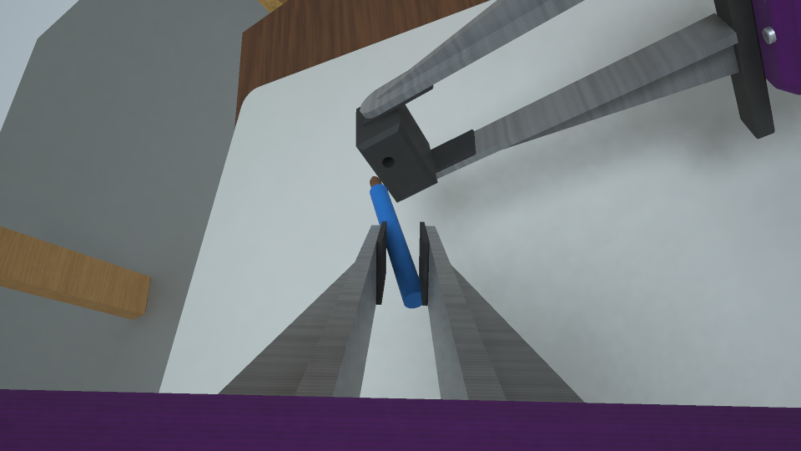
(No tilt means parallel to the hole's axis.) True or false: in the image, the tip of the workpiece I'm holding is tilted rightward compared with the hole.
False
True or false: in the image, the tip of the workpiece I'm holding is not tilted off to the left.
False
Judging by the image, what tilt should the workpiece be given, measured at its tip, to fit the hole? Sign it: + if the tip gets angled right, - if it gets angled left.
9°
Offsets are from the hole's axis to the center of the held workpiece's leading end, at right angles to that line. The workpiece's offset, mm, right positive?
-5.7 mm
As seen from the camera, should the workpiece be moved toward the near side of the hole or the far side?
near
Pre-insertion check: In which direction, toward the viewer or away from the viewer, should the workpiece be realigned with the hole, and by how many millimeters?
Toward the viewer, 2.4 mm
